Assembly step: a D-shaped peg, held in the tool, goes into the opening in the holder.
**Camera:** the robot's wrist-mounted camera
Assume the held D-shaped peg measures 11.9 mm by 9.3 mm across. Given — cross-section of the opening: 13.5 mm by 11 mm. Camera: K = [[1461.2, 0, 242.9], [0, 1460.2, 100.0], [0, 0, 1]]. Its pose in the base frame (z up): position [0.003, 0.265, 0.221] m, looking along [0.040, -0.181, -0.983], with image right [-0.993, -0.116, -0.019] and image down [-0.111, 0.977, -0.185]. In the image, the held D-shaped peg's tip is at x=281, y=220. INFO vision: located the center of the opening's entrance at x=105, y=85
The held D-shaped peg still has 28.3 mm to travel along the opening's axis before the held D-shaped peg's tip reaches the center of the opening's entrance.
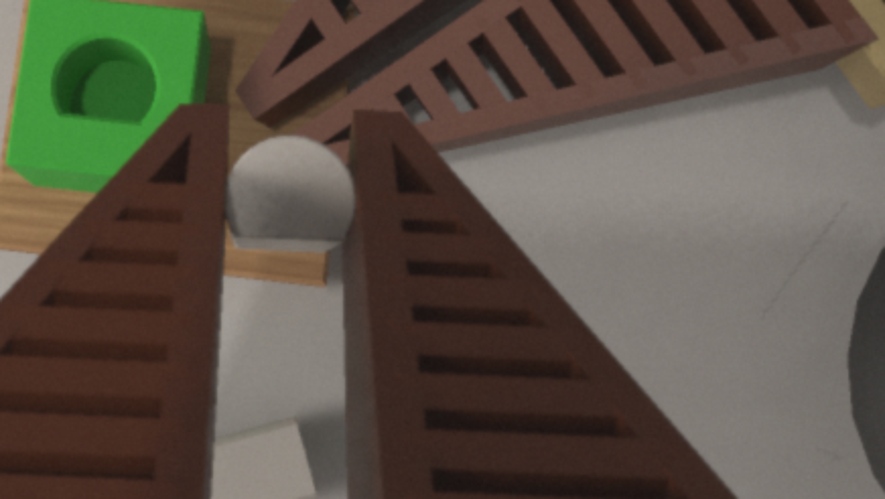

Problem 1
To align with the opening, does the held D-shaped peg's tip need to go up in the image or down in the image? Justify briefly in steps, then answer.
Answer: Lower end at x=281, y=220, opening at x=105, y=85
Gap along the axis ≈ 28.3 mm
Pushed straight in, it lands at x=279, y=242
Its miss has a component of 157.3 px down in the image
Scale that way ≈ 7.49 px/mm
Offset = 157.3 / 7.49 = 21.0 mm
Answer: up
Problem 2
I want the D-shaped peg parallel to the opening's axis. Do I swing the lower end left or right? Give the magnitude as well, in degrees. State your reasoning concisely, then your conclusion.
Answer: Lower end at x=281, y=220
30 mm back along its center line: x=289, y=203
If it were straight, that would be at x=283, y=186
The difference has a component of 6.0 px right
At about 10.93 px/mm, that's 6.0 / 10.93 = 0.5 mm
Its tail end leans asin(0.5 / 30) = 1° that way, so its lower end points left
Answer: right, 1°
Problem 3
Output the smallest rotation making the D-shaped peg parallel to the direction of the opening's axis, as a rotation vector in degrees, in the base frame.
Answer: [3, 1, 0]
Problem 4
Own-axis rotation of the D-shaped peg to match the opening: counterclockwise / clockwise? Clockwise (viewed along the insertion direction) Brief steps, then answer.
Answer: Across its lower end, its midline runs from x=228, y=218 to x=333, y=222
Matched to the opening, that would run from x=228, y=214 to x=333, y=226
So it's rolled about 4° counterclockwise
Answer: clockwise
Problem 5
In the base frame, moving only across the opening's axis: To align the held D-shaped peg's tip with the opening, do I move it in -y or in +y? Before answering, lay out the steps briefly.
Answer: Move right ≈ -23.3 mm, along [-0.99, -0.12, 0.00]
Move down in the image ≈ -21.0 mm, along [-0.12, 0.99, 0.00]
y: -23.3 × -0.12 + -21.0 × 0.99 = -18.0 mm
Answer: -y
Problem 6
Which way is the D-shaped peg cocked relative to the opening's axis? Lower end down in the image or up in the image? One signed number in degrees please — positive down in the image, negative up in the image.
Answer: -3
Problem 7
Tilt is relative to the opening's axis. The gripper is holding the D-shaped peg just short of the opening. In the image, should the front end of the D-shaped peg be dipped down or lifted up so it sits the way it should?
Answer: down
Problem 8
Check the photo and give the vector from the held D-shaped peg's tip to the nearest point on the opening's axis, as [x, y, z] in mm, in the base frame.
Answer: [25.5, -18.2, 0.0]
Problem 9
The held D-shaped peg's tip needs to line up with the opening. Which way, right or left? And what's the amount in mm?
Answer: left, 23.3 mm
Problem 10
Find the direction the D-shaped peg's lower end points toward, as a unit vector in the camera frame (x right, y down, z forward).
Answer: [0.00, 0.13, 0.99]
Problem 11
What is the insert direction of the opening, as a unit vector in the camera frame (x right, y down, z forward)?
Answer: [0.02, 0.18, 0.98]
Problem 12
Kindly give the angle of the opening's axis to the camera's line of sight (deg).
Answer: 13°
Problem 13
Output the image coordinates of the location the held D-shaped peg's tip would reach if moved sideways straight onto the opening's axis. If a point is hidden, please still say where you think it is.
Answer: x=77, y=38
